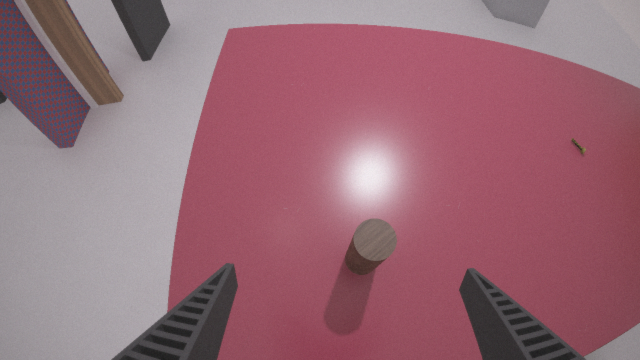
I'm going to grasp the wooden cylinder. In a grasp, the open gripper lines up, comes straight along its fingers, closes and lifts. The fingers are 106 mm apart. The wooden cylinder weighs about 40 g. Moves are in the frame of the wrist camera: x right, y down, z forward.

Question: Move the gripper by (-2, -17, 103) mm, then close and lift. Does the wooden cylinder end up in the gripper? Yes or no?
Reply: No

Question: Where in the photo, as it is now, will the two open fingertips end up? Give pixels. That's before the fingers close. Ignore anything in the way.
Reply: (269, 213) and (402, 217)

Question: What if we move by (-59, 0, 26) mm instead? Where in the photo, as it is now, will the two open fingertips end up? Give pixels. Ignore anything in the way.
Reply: (155, 253) and (337, 270)

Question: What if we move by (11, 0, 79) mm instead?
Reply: (281, 240) and (427, 244)

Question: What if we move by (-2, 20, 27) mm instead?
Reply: (248, 294) and (435, 298)

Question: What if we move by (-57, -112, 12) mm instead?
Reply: (151, 58) and (341, 49)

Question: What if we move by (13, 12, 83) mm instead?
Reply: (285, 255) and (426, 258)

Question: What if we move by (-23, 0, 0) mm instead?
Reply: (191, 271) and (419, 283)

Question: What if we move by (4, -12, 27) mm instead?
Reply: (255, 239) and (449, 244)

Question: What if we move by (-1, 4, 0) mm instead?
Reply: (234, 282) and (460, 286)
